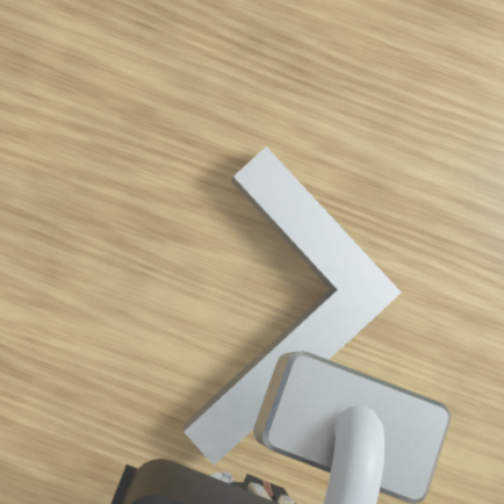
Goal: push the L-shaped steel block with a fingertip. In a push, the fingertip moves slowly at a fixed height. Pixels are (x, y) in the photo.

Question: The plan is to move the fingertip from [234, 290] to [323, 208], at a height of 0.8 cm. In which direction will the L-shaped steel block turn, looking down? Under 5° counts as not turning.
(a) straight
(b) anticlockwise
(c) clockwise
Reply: c
